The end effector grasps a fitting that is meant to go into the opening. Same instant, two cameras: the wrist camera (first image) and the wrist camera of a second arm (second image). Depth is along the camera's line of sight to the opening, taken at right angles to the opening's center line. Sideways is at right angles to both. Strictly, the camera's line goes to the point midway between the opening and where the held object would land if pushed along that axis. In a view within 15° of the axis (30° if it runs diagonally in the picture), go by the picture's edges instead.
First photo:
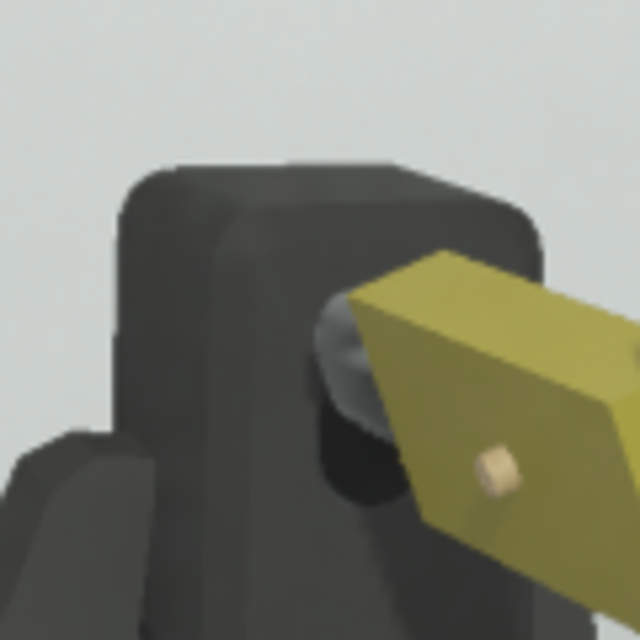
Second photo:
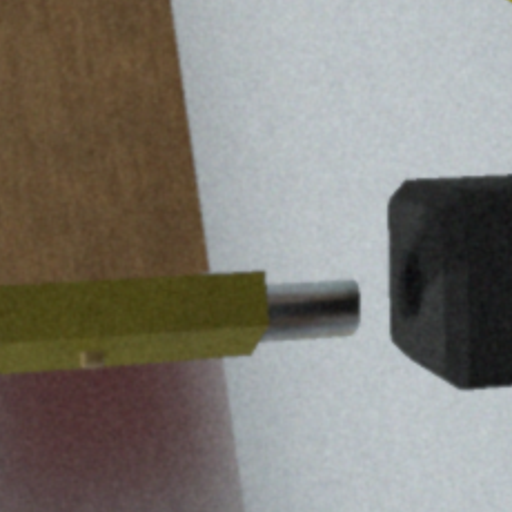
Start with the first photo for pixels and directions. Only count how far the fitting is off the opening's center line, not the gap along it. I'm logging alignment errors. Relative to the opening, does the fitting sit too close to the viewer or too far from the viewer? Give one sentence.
It sits too close to the viewer.
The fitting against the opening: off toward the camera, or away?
toward the camera
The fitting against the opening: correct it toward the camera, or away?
away
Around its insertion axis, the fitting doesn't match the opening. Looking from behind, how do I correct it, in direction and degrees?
Clockwise by 21°
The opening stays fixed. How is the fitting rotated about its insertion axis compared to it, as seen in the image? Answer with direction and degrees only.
counterclockwise 21 degrees
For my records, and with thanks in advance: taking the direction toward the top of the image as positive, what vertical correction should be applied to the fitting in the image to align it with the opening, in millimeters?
-2.6 mm
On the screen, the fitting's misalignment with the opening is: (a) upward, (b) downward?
(a) upward
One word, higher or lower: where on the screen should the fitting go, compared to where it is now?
lower
